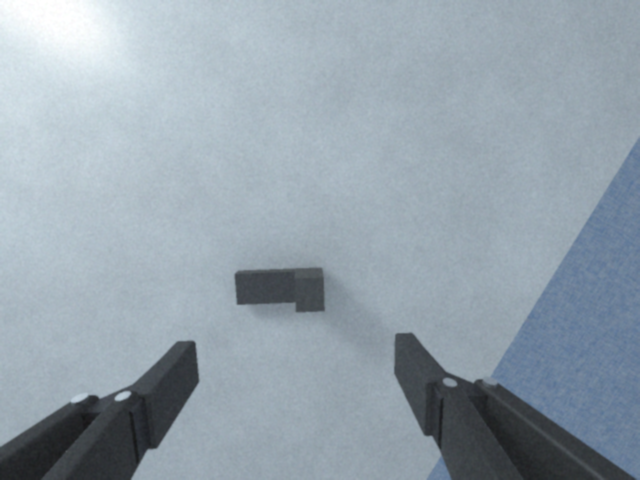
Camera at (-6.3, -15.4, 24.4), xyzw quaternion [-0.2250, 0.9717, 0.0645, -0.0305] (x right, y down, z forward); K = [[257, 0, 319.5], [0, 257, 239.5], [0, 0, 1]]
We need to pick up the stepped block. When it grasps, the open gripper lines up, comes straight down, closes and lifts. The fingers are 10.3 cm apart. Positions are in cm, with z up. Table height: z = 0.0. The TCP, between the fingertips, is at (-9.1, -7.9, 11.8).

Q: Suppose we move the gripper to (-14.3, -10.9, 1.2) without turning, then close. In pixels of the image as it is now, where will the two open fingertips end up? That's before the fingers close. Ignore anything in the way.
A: (312, 286) and (421, 283)

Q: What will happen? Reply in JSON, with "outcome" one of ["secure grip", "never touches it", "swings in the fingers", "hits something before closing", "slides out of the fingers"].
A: {"outcome": "hits something before closing"}
